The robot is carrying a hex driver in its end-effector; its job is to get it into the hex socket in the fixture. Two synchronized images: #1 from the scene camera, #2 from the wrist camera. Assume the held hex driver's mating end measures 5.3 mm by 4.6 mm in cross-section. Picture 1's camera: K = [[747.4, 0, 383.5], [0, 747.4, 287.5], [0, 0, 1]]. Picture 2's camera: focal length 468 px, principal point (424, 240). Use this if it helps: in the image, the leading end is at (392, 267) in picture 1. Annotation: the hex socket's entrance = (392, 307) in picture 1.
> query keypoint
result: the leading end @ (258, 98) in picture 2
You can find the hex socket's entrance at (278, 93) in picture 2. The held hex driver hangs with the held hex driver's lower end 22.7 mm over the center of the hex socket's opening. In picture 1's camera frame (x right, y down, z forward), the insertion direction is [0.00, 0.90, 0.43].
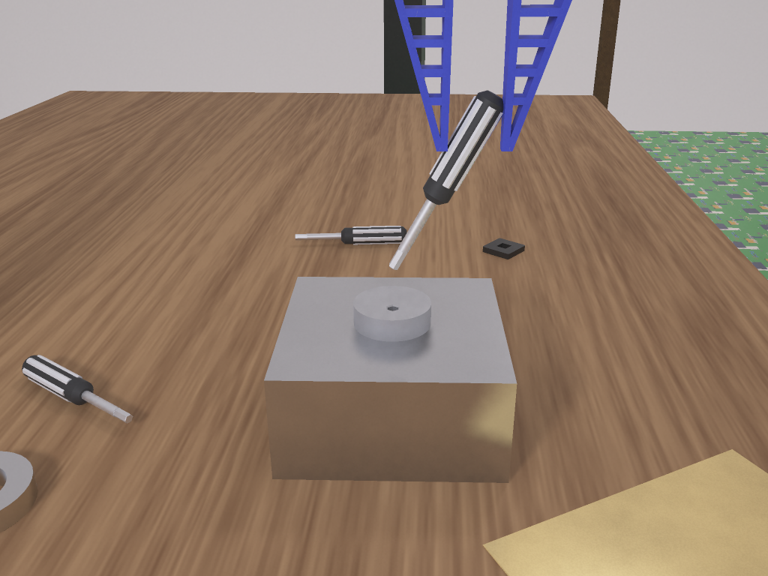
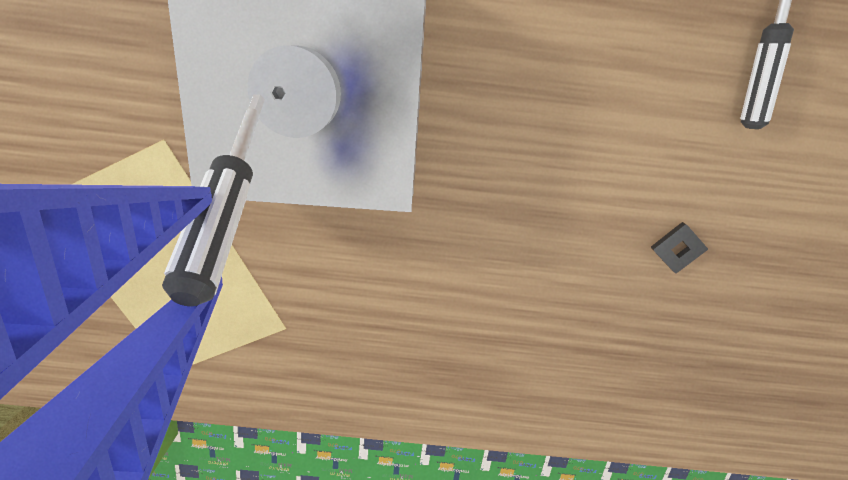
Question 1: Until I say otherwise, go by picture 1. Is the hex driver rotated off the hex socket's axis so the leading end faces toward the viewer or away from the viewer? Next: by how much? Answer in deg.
toward, 2 degrees
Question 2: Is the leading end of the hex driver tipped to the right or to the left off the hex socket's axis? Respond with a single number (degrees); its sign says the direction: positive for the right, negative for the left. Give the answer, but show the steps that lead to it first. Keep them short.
Leading end at (392, 267)
50 mm back along its center line: (444, 180)
If it were straight, that would be at (392, 168)
The difference has a component of 52.0 px to the right
At about 2.16 px/mm, that's 52.0 / 2.16 = 24.1 mm
Its rear end leans asin(24.1 / 50) = 29° that way, so its leading end points to the left
Final answer: -29
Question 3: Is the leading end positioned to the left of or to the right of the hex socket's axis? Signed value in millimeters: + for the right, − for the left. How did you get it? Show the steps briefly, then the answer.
Leading end at (392, 267), hex socket at (392, 307)
Gap along the axis ≈ 22.7 mm
Pushed straight in, it lands at (392, 308)
Its miss has a component of 0.0 px to the left
Scale that way ≈ 1.99 px/mm
Offset = 0.0 / 1.99 = 0.0 mm
Final answer: 0.0
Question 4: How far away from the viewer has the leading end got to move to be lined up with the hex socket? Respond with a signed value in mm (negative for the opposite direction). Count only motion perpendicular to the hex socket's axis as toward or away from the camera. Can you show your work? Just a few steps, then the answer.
Picture 1: leading end at (392, 267), hex socket at (392, 307)
Picture 2: leading end at (258, 98), hex socket at (278, 93)
Let g be the gap along the axis, d the offset away from picture 1's camera, and s the offset to the right in picture 1
s ≈ 0.0 mm
In picture 1 it looks 19.7 mm out along the axis: 0.89 g + 0.45 d = 19.7
In picture 2 it looks 8.1 mm out along the axis: 0.31 g - 0.89 d + 0.33 s = 8.1
Solving: g = 22.7 mm, d = -1.2 mm
Final answer: 1.2
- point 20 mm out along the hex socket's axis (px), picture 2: (263, 98)
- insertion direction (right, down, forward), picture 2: [0.01, -0.39, 0.92]
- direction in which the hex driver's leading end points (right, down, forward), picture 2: [0.00, -0.79, 0.62]
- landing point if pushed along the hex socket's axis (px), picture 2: (275, 93)
